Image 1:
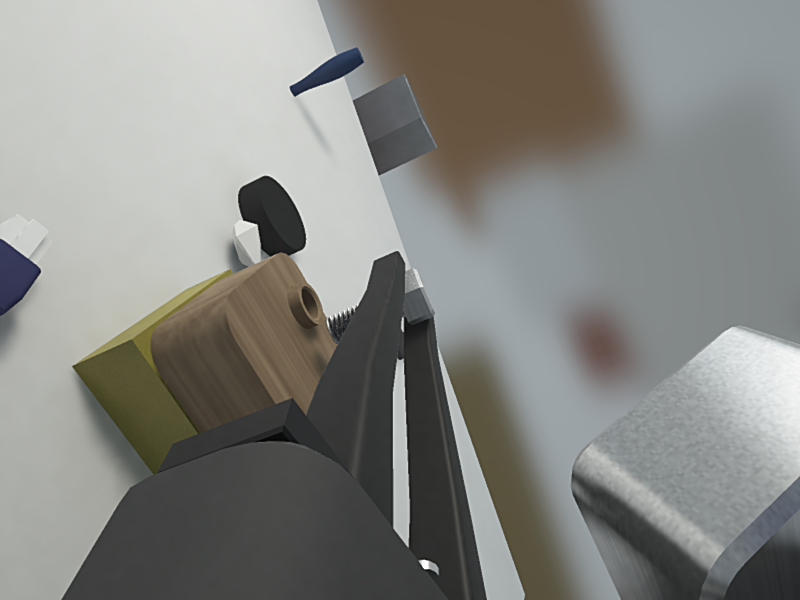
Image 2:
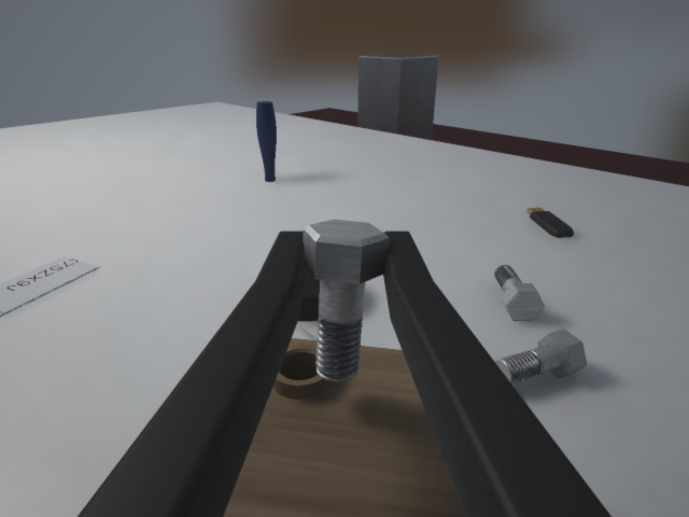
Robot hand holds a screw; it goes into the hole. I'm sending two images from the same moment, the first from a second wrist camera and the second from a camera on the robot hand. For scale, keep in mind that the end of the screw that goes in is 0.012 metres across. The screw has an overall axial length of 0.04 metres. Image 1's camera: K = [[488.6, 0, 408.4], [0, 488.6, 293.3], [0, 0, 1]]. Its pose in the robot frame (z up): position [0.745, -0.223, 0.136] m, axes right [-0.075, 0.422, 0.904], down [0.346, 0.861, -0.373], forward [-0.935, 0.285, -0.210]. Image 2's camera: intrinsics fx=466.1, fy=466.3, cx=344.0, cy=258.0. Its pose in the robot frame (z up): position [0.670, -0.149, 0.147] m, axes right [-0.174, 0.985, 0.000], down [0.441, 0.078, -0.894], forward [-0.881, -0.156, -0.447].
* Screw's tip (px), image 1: (331, 331)
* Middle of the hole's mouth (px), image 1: (311, 302)
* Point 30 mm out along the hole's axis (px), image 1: (377, 274)
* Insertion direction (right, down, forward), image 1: [-0.90, 0.37, 0.21]
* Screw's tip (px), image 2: (337, 370)
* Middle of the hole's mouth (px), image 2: (300, 363)
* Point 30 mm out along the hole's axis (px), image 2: (296, 274)
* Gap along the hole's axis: 4.6 mm
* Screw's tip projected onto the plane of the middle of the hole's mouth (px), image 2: (337, 383)
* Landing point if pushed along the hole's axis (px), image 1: (321, 335)

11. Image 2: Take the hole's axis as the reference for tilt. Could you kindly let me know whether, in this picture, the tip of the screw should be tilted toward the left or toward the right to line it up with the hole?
The tip should be tilted toward the right.

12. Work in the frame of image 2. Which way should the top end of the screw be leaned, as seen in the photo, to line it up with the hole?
Left

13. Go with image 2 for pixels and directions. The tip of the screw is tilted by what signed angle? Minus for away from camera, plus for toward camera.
+7°

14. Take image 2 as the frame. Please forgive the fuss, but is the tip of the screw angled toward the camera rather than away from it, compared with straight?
Yes

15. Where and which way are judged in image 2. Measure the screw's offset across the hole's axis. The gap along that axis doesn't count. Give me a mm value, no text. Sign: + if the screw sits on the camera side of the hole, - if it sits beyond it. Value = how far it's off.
9.4

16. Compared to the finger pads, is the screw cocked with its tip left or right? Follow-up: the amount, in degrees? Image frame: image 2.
3 degrees left

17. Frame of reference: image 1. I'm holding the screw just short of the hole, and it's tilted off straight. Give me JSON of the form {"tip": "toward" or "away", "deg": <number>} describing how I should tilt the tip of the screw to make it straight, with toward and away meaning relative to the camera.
{"tip": "away", "deg": 8}

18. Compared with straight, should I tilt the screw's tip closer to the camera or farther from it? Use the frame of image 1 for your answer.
Farther from the camera.
